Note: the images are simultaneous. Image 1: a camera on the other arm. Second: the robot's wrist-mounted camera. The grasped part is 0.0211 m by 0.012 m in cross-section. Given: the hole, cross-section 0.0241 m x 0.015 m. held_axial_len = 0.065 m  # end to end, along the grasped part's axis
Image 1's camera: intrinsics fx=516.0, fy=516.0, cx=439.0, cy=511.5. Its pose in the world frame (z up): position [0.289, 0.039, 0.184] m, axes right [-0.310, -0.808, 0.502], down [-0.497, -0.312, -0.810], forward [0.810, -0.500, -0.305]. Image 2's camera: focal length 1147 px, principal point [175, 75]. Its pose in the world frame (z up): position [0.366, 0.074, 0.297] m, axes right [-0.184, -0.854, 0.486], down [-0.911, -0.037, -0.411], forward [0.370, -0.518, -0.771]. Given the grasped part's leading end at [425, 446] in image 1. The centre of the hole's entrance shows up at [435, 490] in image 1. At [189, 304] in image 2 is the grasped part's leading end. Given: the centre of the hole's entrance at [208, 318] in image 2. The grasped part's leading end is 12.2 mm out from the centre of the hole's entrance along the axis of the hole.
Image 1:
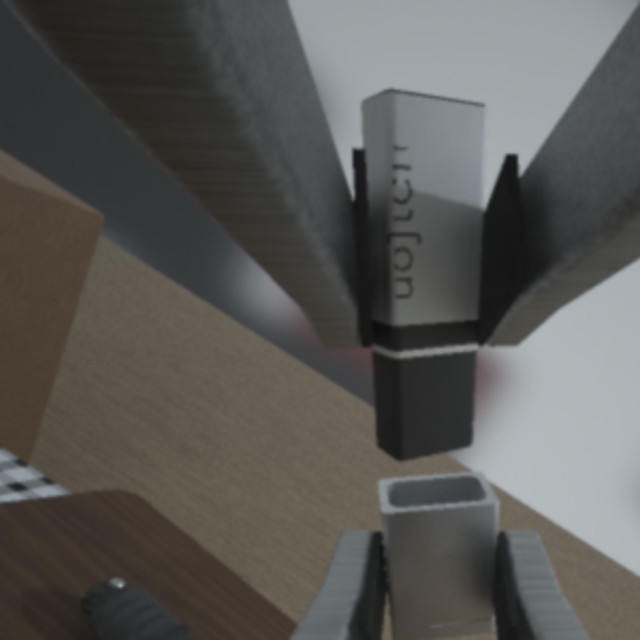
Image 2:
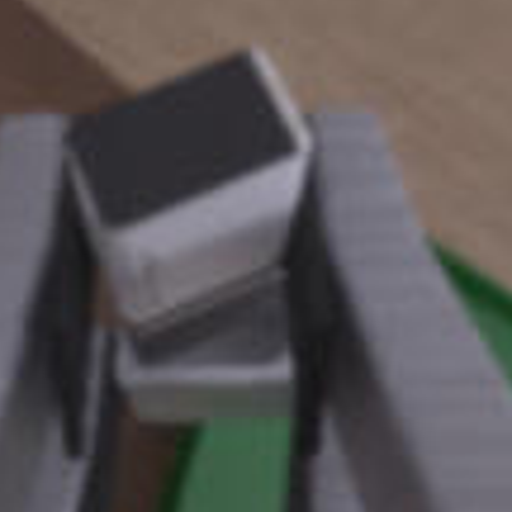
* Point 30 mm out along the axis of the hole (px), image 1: [432, 369]
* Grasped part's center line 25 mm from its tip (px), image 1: [425, 336]
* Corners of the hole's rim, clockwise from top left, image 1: [386, 482], [476, 474], [489, 500], [389, 508]
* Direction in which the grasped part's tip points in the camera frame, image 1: [-0.01, 0.88, 0.47]
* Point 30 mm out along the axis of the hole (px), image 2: [202, 265]
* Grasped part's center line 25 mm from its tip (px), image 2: [188, 255]
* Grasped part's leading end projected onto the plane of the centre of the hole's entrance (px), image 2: [193, 323]
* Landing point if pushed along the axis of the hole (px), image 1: [426, 492]
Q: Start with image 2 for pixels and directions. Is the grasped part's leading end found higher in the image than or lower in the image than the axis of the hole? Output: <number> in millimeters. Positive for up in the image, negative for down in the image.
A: -0.8
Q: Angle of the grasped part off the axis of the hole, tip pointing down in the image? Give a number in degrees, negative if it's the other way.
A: 0
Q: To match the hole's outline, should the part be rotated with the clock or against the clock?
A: with
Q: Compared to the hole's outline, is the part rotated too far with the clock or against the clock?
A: against
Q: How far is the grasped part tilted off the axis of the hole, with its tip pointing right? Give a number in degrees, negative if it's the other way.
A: -2
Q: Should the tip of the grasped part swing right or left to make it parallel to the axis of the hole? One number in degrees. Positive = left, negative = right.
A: -2
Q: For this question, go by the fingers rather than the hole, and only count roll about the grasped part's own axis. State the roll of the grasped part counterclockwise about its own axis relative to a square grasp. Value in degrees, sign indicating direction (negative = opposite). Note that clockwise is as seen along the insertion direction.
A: 23
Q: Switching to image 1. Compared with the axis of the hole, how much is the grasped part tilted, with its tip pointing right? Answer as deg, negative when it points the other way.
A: -2
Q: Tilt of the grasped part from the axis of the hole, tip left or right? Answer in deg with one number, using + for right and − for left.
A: -2
